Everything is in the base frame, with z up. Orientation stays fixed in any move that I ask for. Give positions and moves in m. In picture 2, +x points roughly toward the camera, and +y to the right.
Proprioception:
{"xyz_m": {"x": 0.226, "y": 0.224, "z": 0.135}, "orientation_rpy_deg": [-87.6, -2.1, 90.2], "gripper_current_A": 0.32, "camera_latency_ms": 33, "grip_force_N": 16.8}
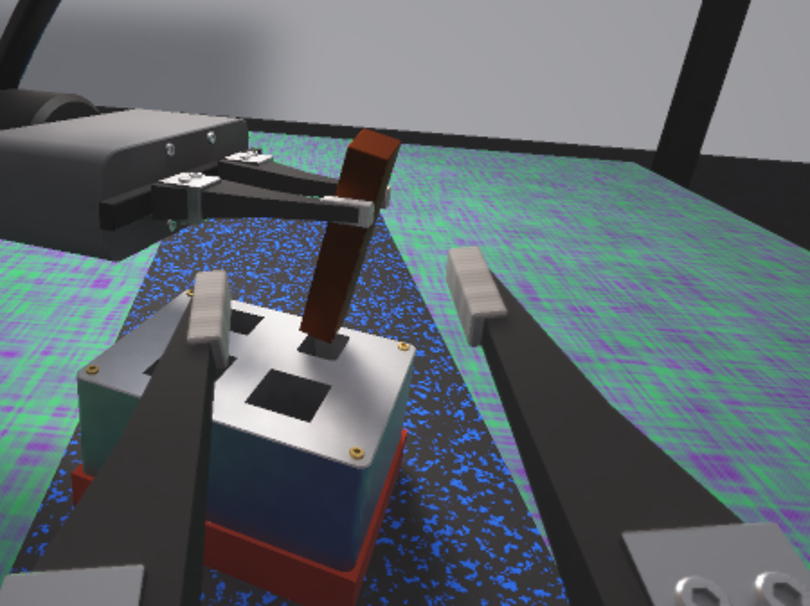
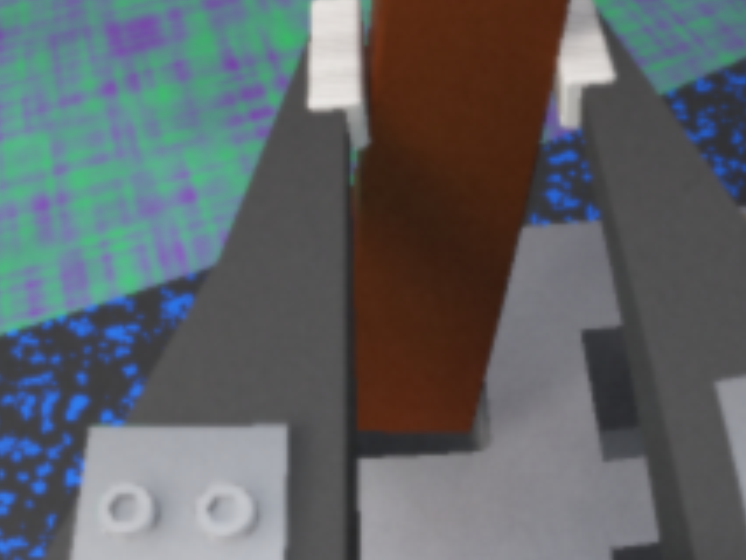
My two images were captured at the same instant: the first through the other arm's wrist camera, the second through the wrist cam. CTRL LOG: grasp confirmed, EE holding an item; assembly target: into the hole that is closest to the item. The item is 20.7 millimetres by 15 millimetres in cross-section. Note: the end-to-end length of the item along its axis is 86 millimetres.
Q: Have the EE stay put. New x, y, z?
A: {"x": 0.226, "y": 0.224, "z": 0.135}

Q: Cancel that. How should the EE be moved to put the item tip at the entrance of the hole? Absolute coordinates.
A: {"x": 0.224, "y": 0.226, "z": 0.127}
